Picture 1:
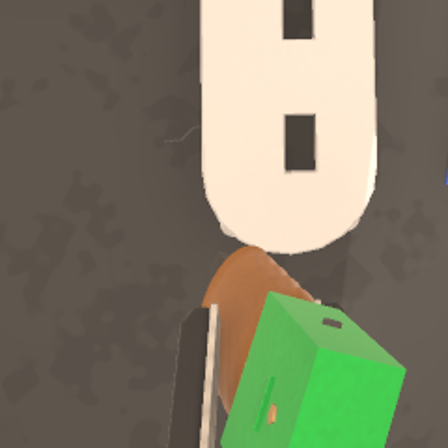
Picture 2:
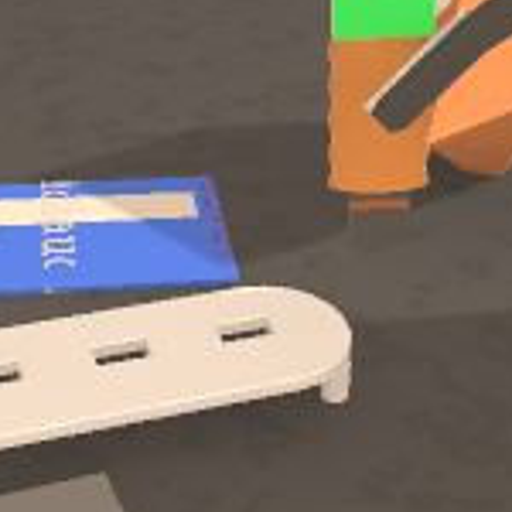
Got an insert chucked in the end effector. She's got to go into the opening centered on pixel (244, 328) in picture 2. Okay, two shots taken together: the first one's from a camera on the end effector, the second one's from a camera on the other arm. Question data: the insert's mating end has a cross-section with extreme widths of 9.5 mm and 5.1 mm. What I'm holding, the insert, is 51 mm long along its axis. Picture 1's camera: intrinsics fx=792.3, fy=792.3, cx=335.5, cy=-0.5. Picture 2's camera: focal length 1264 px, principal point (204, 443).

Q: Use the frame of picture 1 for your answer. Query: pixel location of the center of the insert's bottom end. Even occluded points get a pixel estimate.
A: (223, 288)
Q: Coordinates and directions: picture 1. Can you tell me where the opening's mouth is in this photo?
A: (300, 143)
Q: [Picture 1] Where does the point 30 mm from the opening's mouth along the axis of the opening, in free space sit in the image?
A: (320, 165)
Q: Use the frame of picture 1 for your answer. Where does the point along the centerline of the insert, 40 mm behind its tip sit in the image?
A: (299, 399)
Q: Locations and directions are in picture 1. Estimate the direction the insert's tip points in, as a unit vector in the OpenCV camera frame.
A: [-0.32, 0.08, 0.95]
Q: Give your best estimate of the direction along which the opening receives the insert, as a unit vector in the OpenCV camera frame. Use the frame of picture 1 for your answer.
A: [-0.14, 0.07, 0.99]
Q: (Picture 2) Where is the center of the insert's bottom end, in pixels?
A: (377, 239)
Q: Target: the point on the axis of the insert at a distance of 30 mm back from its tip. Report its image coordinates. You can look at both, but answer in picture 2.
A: (380, 55)
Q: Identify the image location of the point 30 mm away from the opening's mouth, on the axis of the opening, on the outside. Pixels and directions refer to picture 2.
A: (251, 179)
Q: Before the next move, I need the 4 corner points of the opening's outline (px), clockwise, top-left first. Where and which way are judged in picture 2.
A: (213, 325), (264, 316), (275, 332), (223, 341)
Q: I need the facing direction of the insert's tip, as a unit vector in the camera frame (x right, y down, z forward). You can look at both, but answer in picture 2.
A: [0.05, 0.87, 0.49]
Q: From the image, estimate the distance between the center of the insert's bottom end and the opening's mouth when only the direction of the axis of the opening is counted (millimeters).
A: 23 mm
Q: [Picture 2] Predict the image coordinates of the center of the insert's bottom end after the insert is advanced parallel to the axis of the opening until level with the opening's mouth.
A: (363, 353)
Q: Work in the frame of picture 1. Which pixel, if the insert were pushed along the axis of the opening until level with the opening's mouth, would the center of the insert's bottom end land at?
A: (223, 249)
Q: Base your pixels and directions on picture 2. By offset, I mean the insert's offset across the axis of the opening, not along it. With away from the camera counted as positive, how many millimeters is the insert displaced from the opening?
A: -5 mm
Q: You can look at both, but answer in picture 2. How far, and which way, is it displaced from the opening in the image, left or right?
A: 22 mm right
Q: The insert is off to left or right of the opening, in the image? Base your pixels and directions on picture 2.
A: Right
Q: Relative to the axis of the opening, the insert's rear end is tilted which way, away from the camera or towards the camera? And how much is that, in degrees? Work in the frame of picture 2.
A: Away, 9.4°
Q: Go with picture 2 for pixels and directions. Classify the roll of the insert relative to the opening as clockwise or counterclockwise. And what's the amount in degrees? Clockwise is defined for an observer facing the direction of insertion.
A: Clockwise, 20.1°
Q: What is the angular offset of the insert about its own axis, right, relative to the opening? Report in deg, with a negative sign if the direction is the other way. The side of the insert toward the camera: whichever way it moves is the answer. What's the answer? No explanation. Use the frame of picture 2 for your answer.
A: -20.1
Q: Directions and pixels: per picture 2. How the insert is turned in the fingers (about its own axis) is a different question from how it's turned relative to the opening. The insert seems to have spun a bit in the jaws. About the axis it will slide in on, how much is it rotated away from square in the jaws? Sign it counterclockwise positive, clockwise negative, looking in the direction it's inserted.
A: -20.0°
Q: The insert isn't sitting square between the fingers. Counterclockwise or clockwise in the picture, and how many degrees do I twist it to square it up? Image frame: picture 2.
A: Counterclockwise, 20.0°
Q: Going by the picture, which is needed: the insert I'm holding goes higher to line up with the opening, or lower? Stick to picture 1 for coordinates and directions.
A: higher
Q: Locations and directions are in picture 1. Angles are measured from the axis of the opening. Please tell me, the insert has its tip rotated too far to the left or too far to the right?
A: Too far to the left.
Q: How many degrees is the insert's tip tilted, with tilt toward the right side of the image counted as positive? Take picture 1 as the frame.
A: -10.5°
